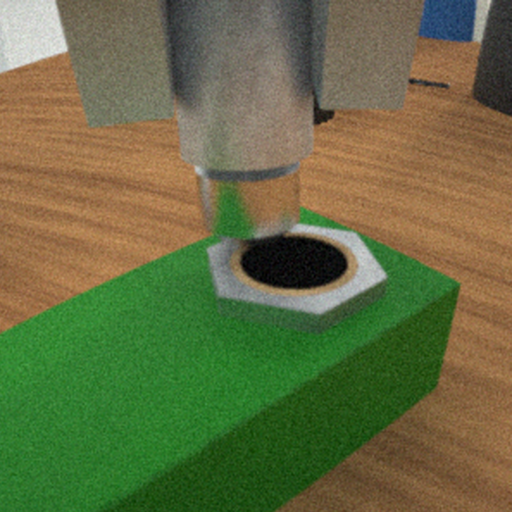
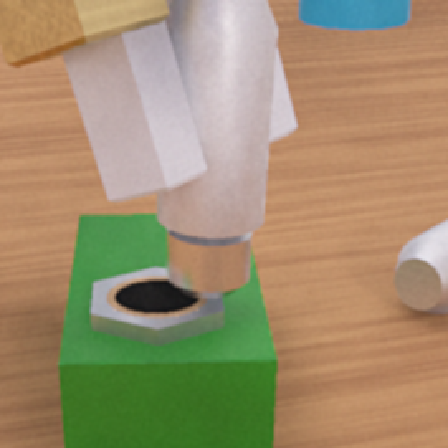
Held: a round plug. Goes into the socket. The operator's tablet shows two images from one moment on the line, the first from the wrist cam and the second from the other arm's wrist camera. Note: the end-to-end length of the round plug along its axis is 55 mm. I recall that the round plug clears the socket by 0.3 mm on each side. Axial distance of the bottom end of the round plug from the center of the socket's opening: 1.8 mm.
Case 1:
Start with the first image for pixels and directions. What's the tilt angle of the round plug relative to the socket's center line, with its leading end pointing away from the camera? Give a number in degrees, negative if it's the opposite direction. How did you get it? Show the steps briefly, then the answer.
If it were straight, the round plug would be seen about 63° from end-on
It's seen about 65° from end-on
Its back end leans 65 - 63 = 2° further from the camera, so its leading end points nearer to the camera
Final answer: -2
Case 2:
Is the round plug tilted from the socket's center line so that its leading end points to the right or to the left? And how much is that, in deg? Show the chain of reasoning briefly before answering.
Leading end at (250, 230)
30 mm back along its center line: (241, 49)
If it were straight, that would be at (243, 49)
The difference has a component of 2.2 px to the left
At about 7.07 px/mm, that's 2.2 / 7.07 = 0.3 mm
Its back end leans asin(0.3 / 30) = 1° that way, so its leading end points to the right
Final answer: 1 deg right
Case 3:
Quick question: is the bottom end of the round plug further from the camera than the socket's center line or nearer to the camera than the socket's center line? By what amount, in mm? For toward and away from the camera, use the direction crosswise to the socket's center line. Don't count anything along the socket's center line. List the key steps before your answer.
The first image: leading end at (250, 230), socket at (294, 260)
The second image: leading end at (207, 286), socket at (157, 296)
Let g be the gap along the axis, d the offset away from the first image's camera, and s the offset to the right in the first image
s ≈ -6.9 mm
In the first image it looks 5.0 mm out along the axis: 0.86 g + 0.5 d + 0.02 s = 5.0
In the second image it looks 1.8 mm out along the axis: 0.91 g - 0.27 d - 0.3 s = 1.8
Solving: g = 1.8 mm, d = 7.1 mm
Final answer: 7.1 mm further
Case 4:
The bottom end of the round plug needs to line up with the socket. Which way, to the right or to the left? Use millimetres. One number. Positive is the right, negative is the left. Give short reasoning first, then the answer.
Leading end at (250, 230), socket at (294, 260)
Gap along the axis ≈ 1.8 mm
Pushed straight in, it lands at (251, 240)
Its miss has a component of 42.7 px to the left
Scale that way ≈ 6.23 px/mm
Offset = 42.7 / 6.23 = 6.9 mm
Final answer: 6.9
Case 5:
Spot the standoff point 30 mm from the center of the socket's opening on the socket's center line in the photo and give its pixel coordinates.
(294, 70)
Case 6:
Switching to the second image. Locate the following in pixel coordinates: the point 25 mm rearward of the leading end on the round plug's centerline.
(213, 159)
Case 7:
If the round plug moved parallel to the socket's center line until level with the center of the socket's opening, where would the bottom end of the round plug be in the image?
(207, 294)
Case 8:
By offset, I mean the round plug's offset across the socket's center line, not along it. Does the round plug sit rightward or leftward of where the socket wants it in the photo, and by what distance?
Rightward, 9.8 mm
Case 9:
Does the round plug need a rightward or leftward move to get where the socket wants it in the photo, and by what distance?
Leftward, 9.8 mm
